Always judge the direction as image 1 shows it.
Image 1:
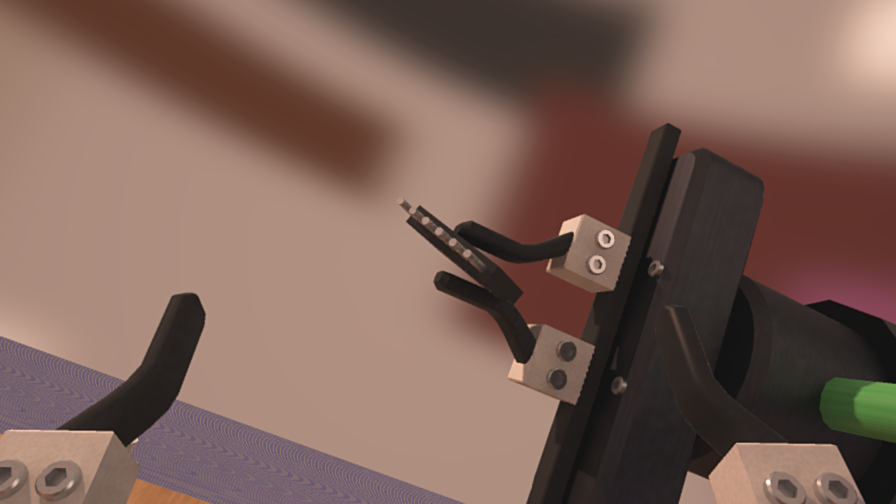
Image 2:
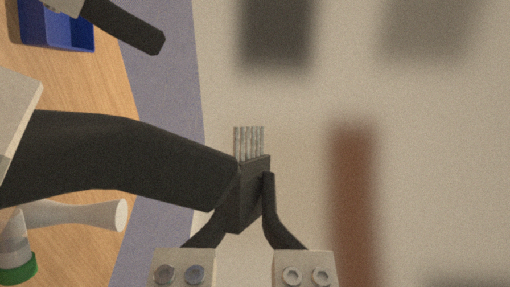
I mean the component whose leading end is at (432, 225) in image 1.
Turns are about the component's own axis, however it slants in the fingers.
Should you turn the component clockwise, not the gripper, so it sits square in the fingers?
No
